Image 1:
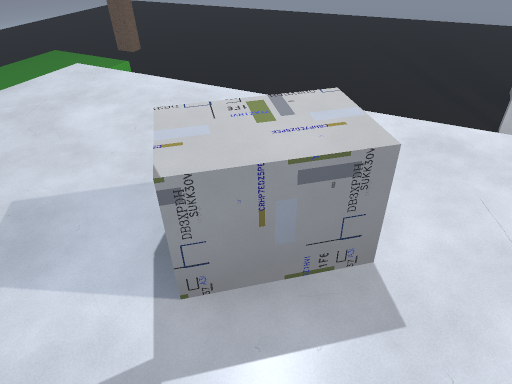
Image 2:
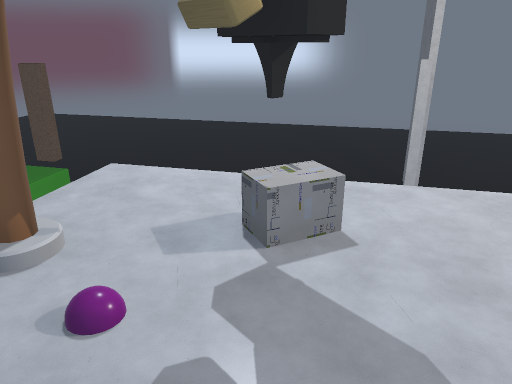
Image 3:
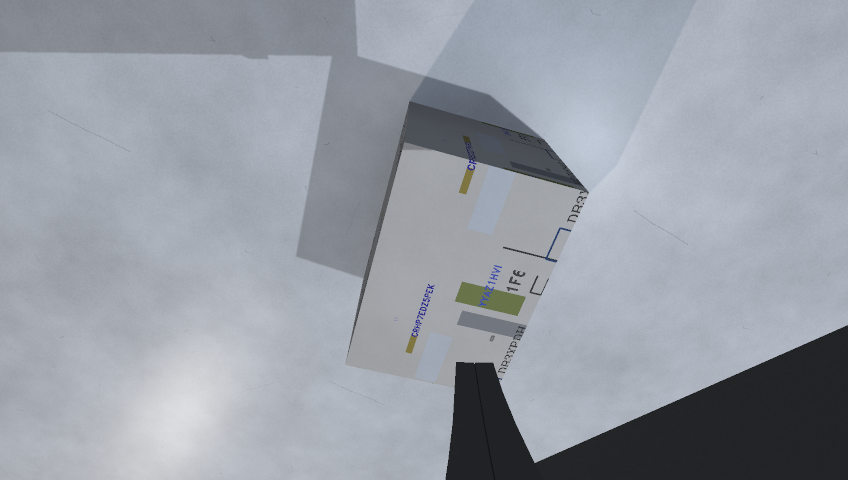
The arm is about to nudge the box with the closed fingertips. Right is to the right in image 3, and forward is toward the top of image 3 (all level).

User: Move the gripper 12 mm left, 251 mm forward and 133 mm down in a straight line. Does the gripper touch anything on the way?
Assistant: No.
